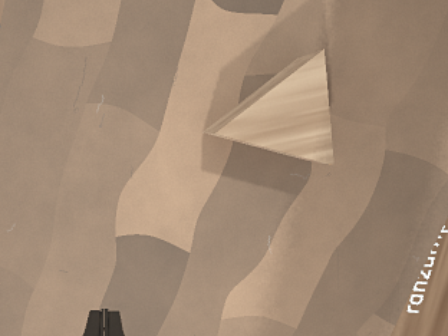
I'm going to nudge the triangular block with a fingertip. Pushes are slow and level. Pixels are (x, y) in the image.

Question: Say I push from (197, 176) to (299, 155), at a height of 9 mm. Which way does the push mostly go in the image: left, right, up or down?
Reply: right

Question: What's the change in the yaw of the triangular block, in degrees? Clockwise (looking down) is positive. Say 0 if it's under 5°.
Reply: -10
